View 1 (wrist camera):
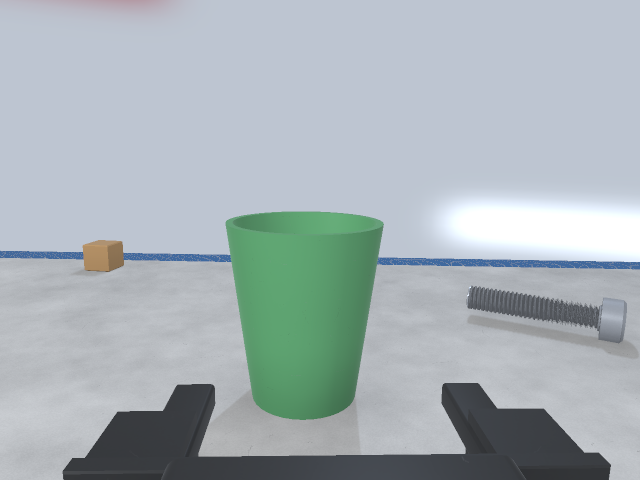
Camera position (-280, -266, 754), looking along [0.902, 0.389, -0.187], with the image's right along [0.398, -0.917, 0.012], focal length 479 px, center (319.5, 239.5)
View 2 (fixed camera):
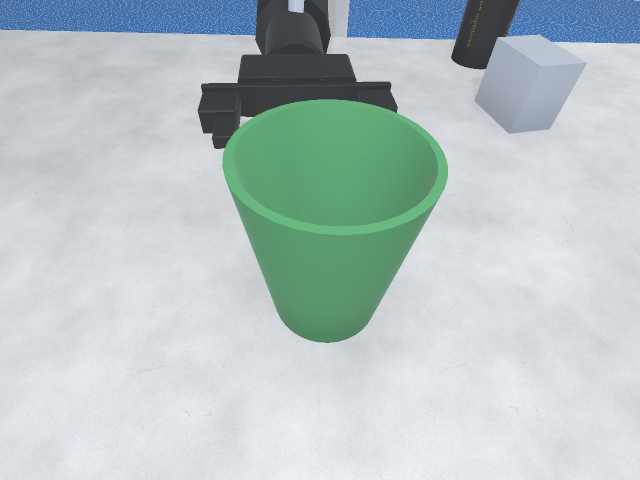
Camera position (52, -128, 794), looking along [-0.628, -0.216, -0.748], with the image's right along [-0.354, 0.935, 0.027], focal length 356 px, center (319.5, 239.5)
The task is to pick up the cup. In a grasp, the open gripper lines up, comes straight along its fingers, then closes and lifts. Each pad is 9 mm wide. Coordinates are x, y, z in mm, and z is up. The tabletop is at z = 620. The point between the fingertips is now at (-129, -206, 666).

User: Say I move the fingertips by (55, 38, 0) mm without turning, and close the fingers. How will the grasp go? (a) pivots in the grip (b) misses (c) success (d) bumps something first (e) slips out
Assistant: e

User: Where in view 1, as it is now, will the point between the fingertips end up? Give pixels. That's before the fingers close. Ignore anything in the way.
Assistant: (301, 327)
